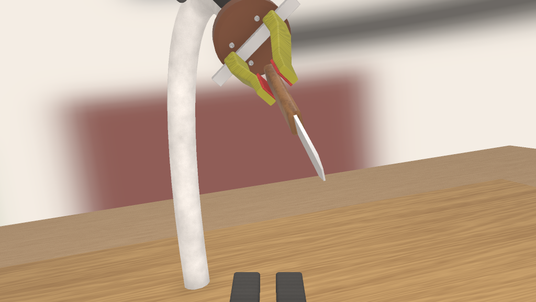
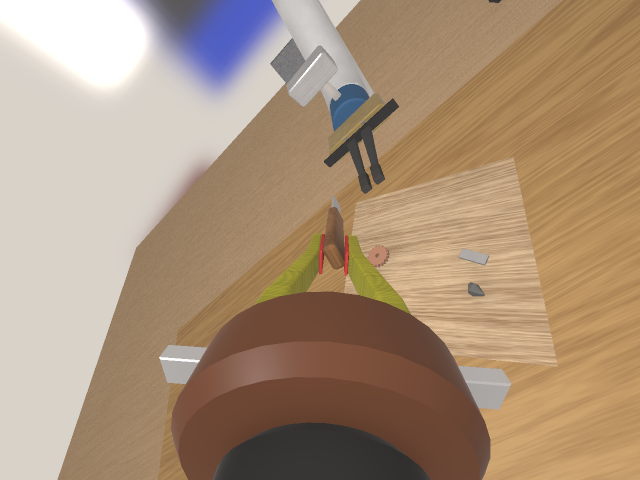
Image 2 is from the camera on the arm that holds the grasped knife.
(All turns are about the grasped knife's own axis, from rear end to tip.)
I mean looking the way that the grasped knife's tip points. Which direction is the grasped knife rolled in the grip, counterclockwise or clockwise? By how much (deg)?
counterclockwise, 29°
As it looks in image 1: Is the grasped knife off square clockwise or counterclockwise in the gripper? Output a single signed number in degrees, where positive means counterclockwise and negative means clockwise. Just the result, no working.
-29
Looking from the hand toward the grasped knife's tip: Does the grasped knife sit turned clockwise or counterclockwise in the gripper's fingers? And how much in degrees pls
counterclockwise, 29°
